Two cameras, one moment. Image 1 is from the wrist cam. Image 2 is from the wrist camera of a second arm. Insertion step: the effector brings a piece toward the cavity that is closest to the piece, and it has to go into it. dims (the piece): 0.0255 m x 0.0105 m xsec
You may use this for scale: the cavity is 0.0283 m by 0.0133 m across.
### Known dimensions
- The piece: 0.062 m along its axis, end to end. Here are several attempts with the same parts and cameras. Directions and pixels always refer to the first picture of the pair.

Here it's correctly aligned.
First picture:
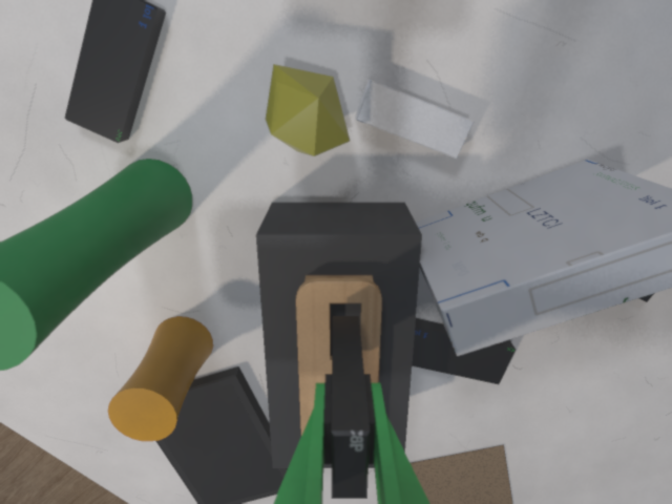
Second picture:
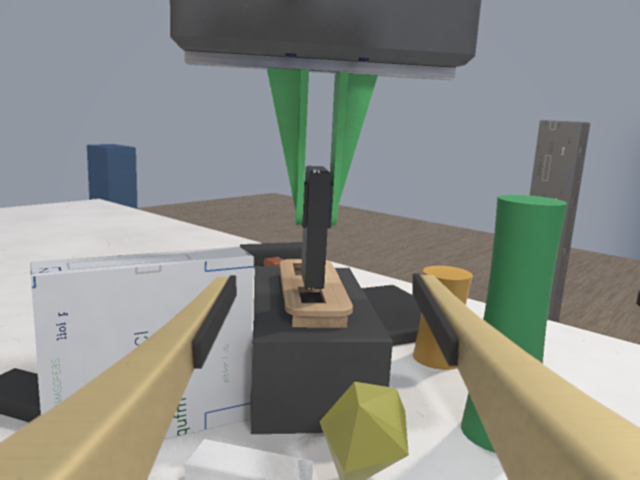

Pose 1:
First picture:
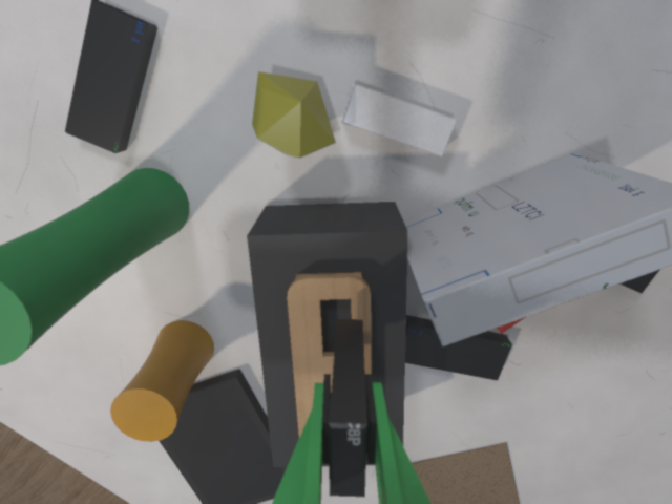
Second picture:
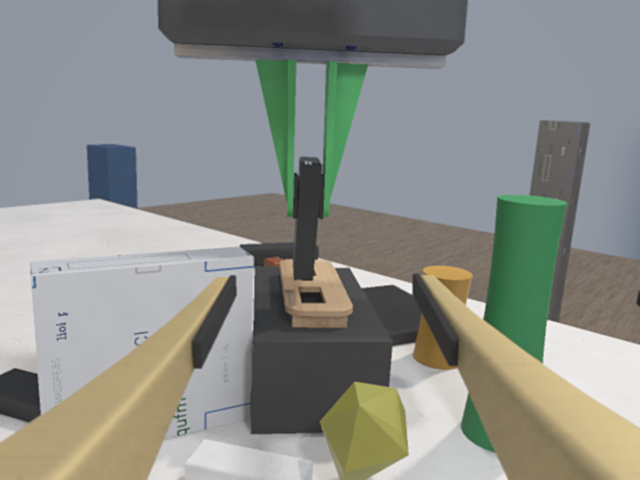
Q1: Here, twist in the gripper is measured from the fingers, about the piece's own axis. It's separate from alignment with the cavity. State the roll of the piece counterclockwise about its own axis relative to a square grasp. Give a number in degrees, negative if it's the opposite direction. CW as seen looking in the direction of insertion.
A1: 0
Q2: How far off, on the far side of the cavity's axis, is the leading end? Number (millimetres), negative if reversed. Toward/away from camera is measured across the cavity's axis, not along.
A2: 1.3
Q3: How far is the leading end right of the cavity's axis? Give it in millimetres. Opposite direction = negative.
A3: 5.4
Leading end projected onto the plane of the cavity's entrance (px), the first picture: (349, 331)
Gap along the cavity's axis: 11.7 mm

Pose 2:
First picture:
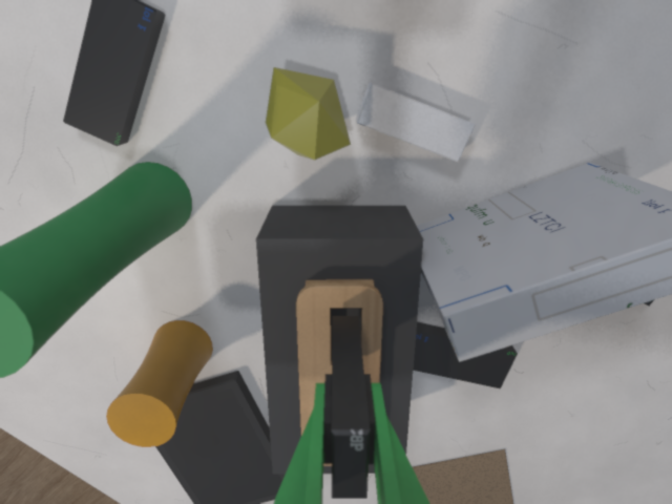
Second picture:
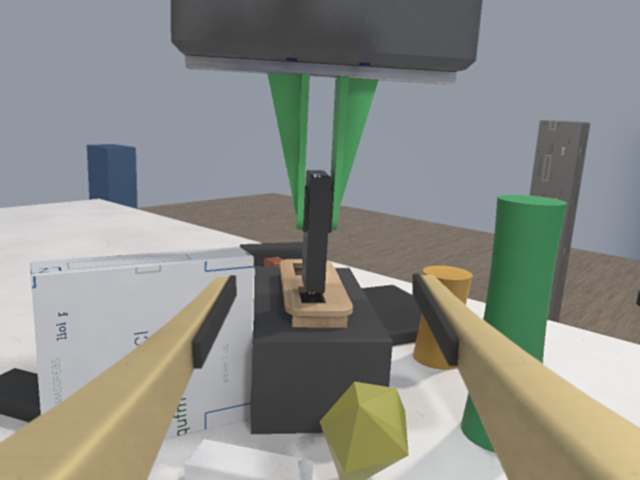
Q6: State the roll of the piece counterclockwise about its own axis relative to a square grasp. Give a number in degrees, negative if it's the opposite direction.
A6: 0
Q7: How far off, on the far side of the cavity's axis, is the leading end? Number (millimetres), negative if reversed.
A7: -0.8
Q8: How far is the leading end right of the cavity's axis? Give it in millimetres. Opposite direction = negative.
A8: -0.3
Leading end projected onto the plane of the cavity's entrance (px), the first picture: (345, 335)
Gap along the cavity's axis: 5.1 mm

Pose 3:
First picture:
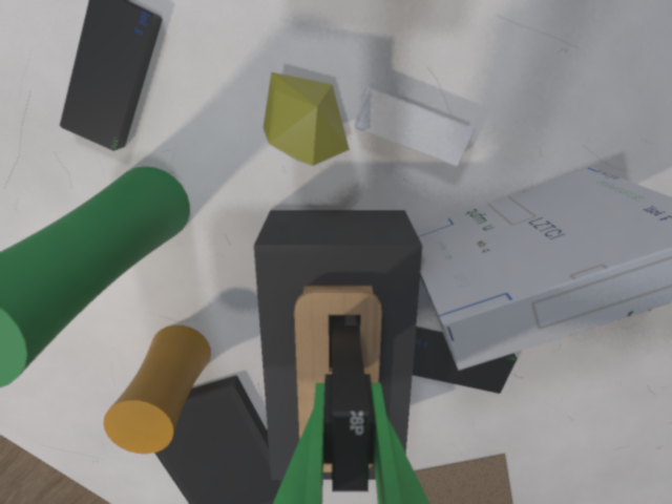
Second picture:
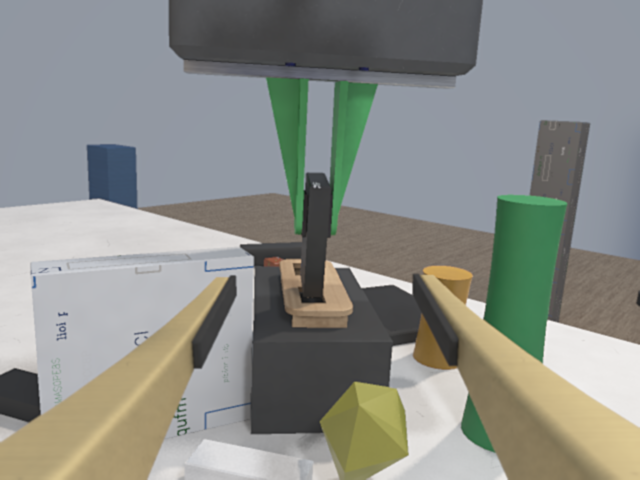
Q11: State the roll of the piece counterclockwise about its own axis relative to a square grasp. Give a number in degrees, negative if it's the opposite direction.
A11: 0
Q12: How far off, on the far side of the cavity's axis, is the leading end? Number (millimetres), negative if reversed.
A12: 2.4
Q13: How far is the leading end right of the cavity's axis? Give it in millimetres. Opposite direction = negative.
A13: 0.1
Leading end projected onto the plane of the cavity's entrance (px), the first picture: (344, 348)
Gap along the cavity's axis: 3.4 mm

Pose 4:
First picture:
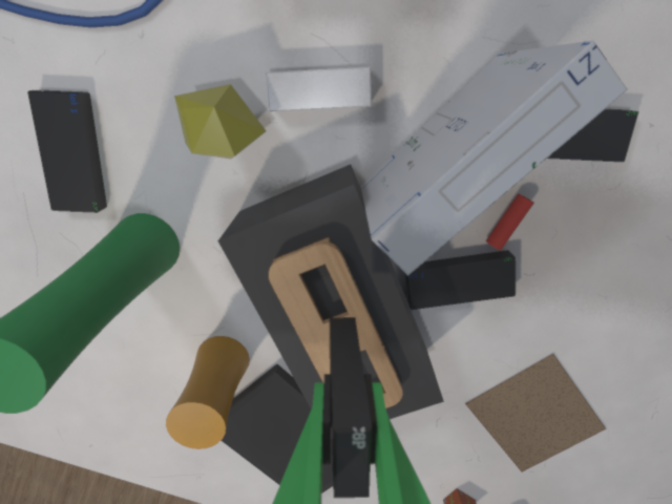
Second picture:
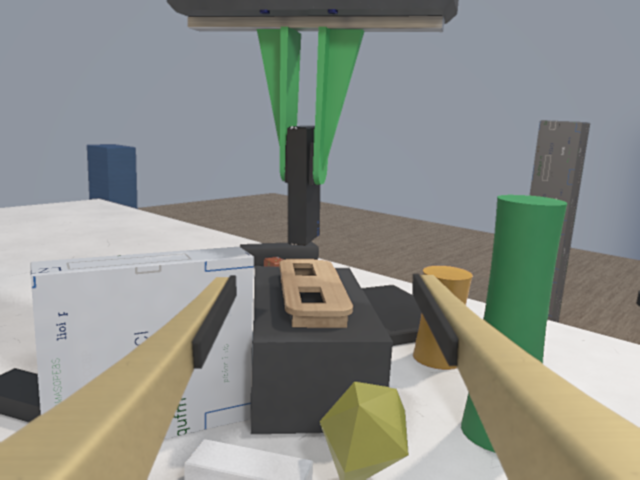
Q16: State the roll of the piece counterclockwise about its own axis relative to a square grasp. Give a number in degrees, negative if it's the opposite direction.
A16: 0
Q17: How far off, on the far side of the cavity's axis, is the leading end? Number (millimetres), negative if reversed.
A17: 7.8
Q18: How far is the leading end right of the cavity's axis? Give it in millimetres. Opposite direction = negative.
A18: 8.2
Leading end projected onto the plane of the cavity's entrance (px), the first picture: (341, 310)
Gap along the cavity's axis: 28.1 mm

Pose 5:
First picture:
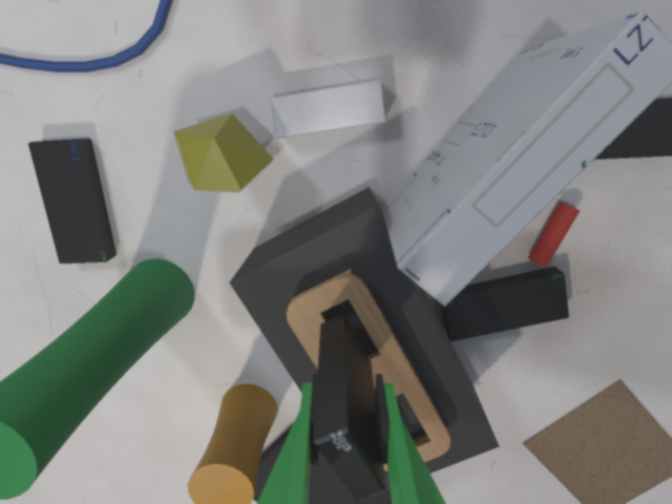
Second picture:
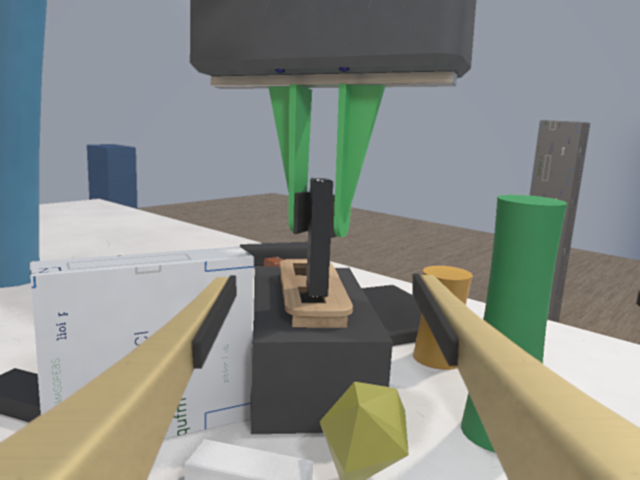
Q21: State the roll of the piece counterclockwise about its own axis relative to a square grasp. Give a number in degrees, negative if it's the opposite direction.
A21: 27
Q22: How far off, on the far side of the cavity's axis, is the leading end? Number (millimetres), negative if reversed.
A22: 3.1
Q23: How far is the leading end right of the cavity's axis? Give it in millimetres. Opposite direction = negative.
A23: -1.7
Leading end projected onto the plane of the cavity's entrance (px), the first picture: (346, 340)
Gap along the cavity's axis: 1.1 mm
